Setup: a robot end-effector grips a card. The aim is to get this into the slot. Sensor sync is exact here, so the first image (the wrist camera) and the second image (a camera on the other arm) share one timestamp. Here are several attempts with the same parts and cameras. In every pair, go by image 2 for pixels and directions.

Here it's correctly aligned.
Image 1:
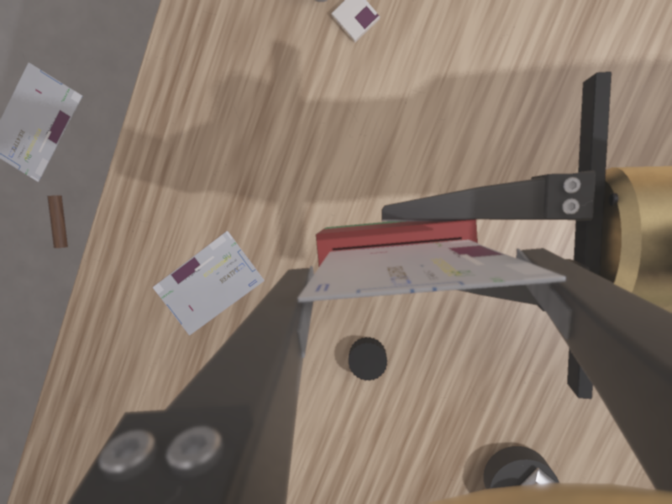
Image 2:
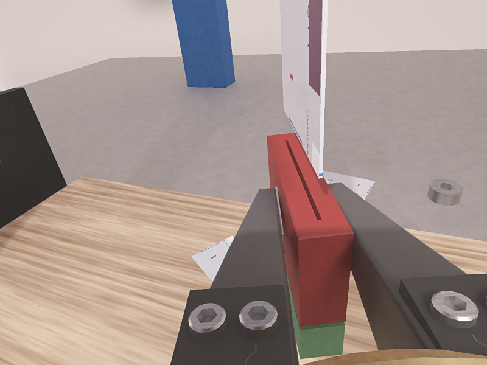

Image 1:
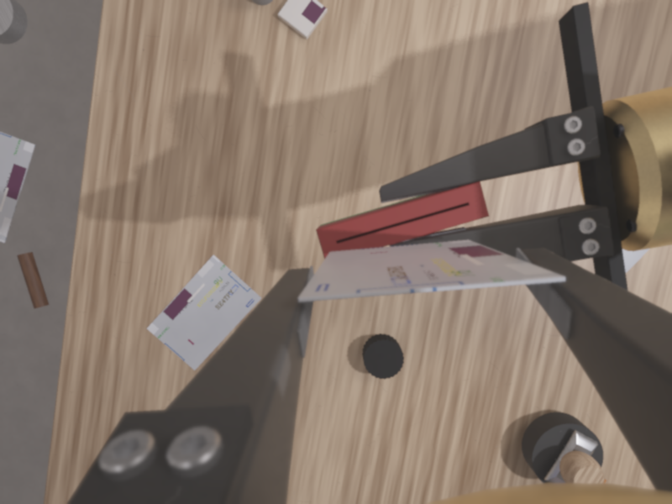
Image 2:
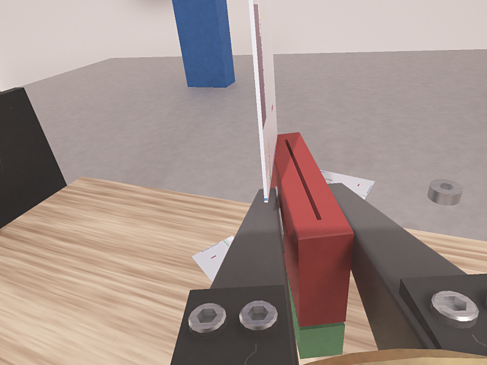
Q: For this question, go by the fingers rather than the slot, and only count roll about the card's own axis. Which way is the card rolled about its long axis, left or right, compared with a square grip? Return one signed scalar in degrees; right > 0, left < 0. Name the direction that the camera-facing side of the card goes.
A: 0
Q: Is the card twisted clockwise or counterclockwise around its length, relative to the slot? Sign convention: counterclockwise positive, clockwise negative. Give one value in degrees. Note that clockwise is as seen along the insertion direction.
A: -11
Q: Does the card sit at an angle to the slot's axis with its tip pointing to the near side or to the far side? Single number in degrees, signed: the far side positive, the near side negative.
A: -4
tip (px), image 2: (272, 162)
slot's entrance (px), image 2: (299, 171)
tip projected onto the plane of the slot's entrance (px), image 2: (272, 168)

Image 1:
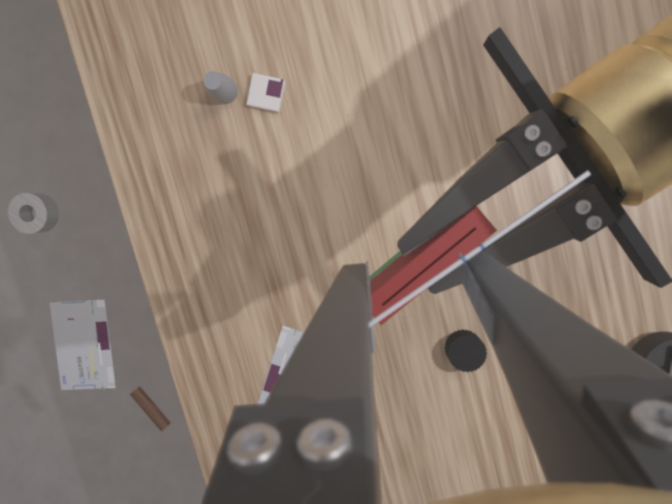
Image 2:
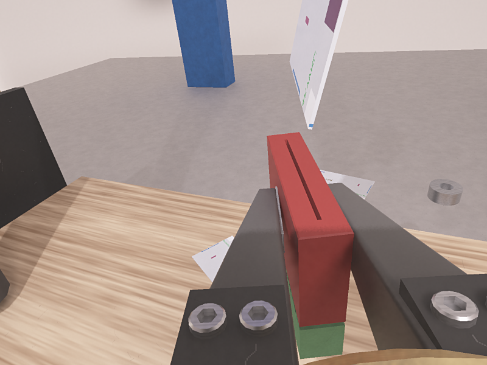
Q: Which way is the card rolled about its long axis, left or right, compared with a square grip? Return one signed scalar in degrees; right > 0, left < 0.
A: 30
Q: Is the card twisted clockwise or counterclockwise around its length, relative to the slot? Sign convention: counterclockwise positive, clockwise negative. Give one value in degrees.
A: -5
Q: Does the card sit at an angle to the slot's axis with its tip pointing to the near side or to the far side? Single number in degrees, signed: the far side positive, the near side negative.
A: 3
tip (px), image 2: (298, 88)
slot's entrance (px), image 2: (299, 171)
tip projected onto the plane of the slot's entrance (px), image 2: (299, 171)
